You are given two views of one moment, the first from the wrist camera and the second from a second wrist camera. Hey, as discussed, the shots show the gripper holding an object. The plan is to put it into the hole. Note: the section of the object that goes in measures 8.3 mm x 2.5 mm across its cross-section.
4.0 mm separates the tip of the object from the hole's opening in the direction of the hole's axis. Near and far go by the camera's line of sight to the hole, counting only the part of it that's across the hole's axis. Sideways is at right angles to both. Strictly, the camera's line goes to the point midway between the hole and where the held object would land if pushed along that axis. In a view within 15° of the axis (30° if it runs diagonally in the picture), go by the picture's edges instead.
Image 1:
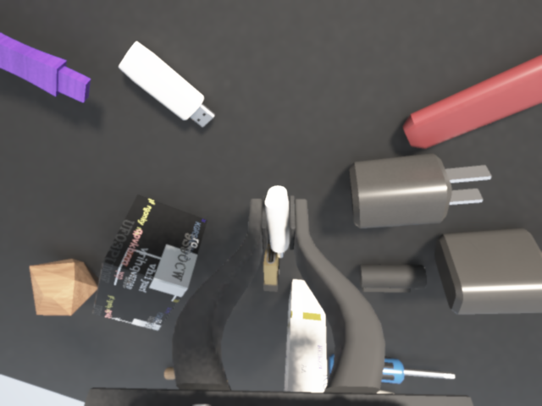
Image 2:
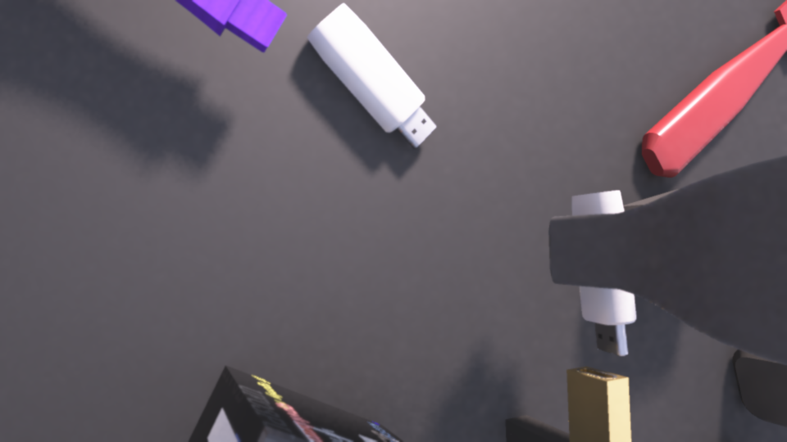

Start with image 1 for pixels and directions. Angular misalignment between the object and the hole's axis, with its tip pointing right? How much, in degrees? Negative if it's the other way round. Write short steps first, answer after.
Tip at (282, 250)
30 mm back along its center line: (276, 205)
If it were straight, that would be at (283, 205)
The difference has a component of 6.4 px left
At about 2.63 px/mm, that's 6.4 / 2.63 = 2.4 mm
Its tail end leans asin(2.4 / 30) = 5° that way, so its tip points right
Answer: +5
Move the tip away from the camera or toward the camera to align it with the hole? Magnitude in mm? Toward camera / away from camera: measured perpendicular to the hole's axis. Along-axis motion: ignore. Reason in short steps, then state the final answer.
Image 1: tip at (282, 250), hole at (271, 254)
Image 2: tip at (612, 351), hole at (596, 373)
Let g be the gap along the axis, d the offset away from image 1's camera, and s the offset to the right in image 1
s ≈ 5.0 mm
In image 1 it looks 1.8 mm out along the axis: 0.55 g + 0.84 d - 0.03 s = 1.8
In image 2 it looks 4.7 mm out along the axis: 0.97 g + 0.15 d + 0.18 s = 4.7
Solving: g = 4.0 mm, d = -0.3 mm
Answer: away, 0.3 mm
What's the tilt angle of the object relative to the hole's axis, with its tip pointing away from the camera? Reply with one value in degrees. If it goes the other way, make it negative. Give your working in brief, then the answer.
Tip at (282, 250)
30 mm back along its center line: (276, 205)
If it were straight, that would be at (283, 205)
The difference has a component of 0.5 px away from the camera
At about 1.96 px/mm, that's 0.5 / 1.96 = 0.3 mm
Its tail end leans asin(0.3 / 30) = 1° that way, so its tip points toward the camera
Answer: -1
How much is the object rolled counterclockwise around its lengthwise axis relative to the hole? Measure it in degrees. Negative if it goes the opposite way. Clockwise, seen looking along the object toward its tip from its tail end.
-8
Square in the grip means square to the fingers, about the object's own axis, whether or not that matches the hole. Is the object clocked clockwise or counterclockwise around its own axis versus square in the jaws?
clockwise
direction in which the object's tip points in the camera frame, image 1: [0.09, 0.68, 0.73]
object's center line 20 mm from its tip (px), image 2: (602, 260)
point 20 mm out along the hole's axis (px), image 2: (592, 279)
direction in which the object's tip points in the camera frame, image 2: [0.11, 0.99, -0.01]
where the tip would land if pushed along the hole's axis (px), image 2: (613, 370)
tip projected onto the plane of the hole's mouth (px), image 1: (282, 255)
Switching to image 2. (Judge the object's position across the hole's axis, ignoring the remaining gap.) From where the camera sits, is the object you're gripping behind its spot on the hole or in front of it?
Behind
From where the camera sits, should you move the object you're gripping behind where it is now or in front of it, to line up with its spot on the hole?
In front
